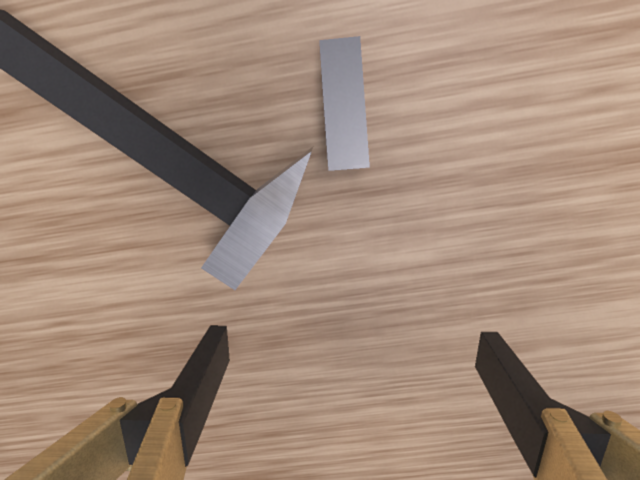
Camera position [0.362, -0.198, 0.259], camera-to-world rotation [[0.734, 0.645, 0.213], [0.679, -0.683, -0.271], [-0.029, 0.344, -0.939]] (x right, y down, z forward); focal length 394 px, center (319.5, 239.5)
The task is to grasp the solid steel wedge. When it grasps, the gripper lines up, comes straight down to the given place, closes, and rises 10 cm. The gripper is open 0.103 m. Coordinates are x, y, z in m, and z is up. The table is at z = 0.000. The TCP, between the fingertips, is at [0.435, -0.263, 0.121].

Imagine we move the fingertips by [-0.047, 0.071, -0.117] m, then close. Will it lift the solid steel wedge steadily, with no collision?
Yes

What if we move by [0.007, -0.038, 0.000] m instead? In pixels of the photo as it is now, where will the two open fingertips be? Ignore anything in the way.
[188, 404] and [419, 411]

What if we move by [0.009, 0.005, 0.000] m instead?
[253, 349] and [502, 355]
